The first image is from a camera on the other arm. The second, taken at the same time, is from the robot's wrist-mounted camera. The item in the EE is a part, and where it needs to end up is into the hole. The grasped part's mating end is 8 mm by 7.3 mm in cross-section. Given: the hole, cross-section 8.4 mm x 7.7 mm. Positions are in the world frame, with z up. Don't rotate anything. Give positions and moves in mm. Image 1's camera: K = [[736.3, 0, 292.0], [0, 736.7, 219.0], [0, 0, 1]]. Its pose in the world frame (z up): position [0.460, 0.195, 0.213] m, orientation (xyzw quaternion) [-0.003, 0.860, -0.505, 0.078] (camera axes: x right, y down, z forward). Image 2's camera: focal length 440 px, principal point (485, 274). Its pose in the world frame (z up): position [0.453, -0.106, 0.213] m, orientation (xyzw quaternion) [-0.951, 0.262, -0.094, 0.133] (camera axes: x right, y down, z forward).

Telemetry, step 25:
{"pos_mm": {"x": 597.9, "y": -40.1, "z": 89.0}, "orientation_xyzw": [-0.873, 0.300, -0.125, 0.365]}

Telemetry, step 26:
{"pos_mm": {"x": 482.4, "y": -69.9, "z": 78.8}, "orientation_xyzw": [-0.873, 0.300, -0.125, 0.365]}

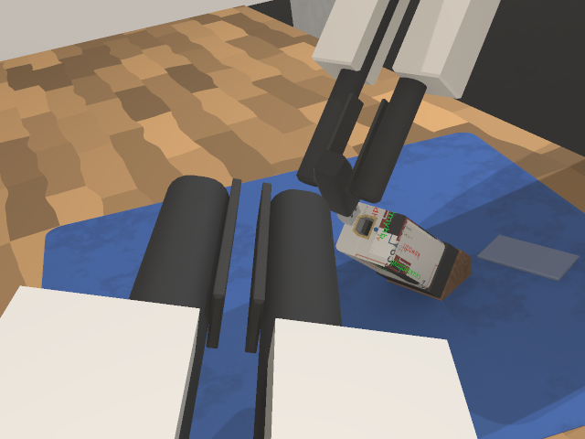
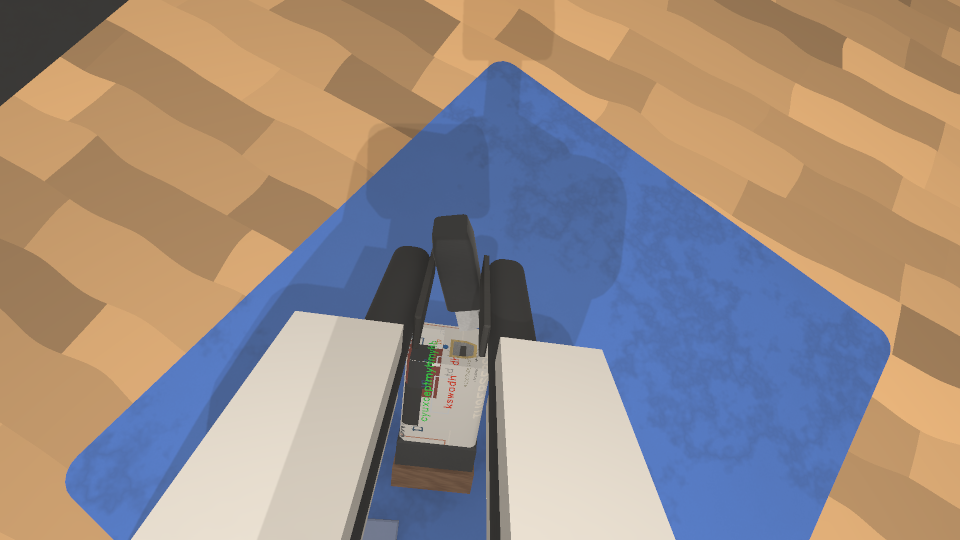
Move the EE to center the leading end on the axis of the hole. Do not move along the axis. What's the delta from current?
{"x": -0.6, "y": 0.7, "z": -0.2}
